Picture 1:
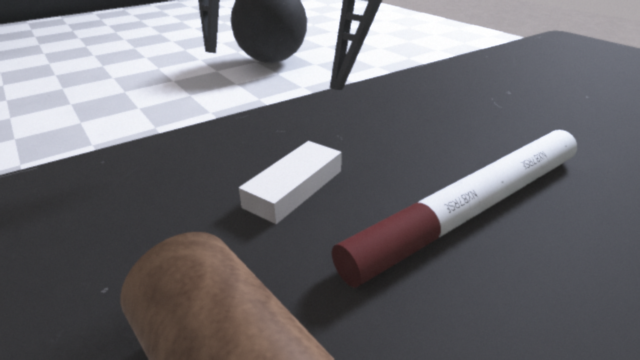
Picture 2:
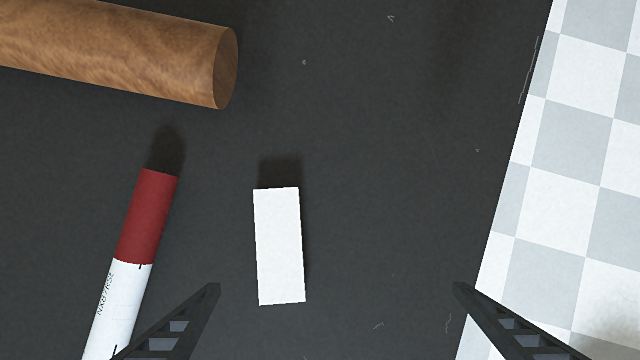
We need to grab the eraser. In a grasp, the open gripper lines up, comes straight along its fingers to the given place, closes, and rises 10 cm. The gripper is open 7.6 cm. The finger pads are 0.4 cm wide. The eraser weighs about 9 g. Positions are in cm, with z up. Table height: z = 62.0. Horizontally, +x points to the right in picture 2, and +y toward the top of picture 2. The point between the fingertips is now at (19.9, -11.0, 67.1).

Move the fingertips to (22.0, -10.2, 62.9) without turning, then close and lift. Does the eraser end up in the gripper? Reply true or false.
false

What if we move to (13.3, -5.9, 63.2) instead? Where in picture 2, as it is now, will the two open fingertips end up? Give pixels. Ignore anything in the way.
(95, 152) and (267, 154)

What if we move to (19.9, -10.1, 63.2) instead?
(243, 247) and (415, 247)

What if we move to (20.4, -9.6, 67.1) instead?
(236, 244) and (464, 244)

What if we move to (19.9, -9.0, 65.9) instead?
(230, 224) and (437, 224)

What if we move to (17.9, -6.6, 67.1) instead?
(161, 153) and (388, 155)

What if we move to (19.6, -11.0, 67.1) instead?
(211, 288) and (443, 287)
